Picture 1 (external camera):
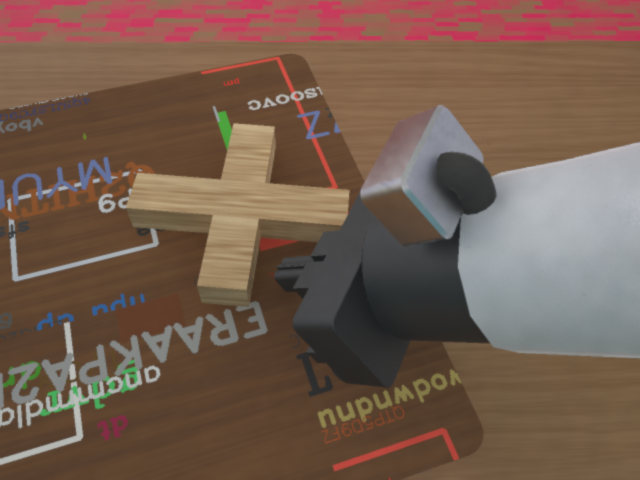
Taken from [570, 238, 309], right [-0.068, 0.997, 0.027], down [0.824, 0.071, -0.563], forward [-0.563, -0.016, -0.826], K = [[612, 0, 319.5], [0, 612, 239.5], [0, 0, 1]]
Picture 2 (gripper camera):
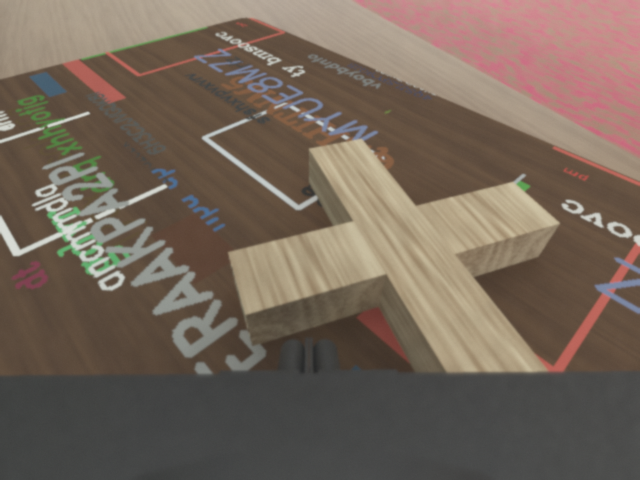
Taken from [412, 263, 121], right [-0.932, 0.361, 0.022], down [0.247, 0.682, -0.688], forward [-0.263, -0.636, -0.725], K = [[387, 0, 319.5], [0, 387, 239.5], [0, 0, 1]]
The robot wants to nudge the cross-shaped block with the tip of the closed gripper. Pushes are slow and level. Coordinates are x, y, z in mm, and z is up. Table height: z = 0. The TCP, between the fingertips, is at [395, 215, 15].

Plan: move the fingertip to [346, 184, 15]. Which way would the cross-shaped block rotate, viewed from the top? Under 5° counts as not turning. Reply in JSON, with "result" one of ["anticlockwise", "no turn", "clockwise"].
{"result": "no turn"}

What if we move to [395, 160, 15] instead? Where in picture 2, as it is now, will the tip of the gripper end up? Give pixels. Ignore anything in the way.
[259, 234]

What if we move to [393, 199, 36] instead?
[294, 274]
